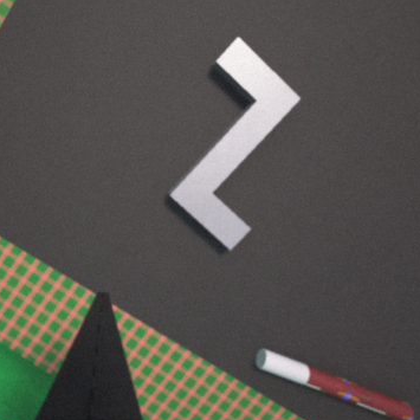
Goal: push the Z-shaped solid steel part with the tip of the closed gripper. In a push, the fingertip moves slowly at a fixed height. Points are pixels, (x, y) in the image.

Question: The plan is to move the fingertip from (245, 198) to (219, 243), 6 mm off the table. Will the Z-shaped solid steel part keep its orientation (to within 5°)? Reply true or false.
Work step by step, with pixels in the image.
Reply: In the image, it goes mostly down.
The center of mass is at (231, 147).
The push's line passes right of the center of mass.
Pushing down, right of the center of mass, turns it clockwise.
Answer: false
